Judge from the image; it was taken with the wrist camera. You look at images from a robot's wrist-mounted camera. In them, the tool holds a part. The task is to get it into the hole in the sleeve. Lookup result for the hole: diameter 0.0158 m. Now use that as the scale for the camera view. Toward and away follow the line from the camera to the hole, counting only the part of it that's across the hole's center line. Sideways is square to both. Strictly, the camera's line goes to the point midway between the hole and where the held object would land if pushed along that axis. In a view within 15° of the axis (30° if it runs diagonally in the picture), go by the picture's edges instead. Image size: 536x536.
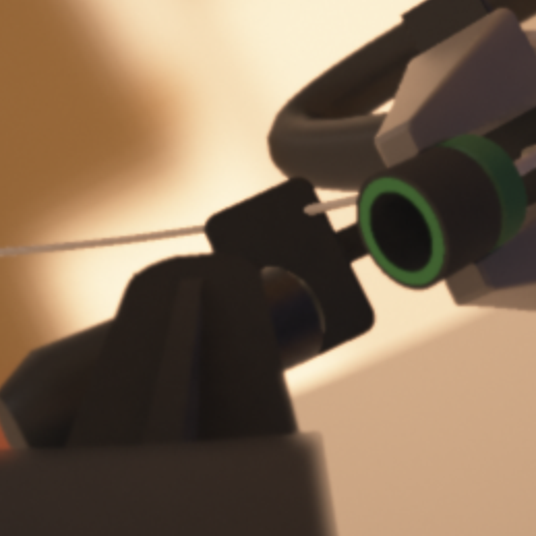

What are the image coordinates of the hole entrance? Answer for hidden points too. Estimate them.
(400, 232)
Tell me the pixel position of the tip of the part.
(300, 306)
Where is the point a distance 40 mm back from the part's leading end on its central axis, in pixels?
(64, 419)
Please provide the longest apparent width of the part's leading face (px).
69 px
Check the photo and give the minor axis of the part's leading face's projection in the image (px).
36 px
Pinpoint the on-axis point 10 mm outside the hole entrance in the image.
(359, 252)
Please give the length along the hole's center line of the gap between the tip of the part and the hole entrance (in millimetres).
29.5 mm
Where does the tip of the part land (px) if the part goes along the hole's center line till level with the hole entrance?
(431, 237)
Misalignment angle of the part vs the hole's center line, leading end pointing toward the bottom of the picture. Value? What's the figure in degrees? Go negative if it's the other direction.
0
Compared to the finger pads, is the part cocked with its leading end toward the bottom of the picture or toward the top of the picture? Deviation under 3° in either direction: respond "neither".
neither
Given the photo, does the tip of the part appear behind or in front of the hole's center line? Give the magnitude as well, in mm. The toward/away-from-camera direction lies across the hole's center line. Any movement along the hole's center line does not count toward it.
In front, 6.9 mm
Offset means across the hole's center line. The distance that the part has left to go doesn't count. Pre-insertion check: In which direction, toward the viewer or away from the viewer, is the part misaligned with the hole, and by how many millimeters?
Toward the viewer, 6.9 mm
